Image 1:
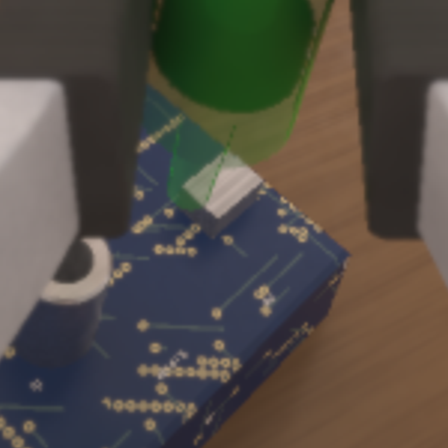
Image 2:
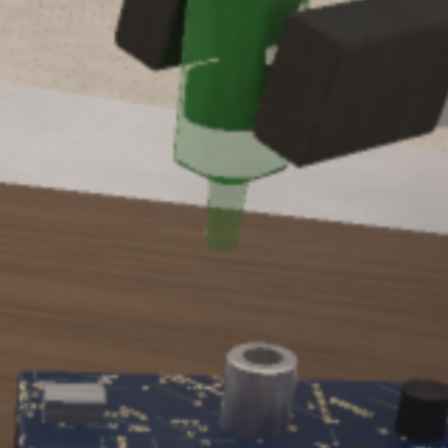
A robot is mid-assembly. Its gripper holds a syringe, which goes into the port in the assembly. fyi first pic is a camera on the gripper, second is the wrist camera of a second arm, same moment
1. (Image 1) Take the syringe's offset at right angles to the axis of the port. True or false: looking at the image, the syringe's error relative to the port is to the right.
True

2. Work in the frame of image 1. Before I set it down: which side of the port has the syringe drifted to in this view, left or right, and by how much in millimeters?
Right, 10.9 millimeters
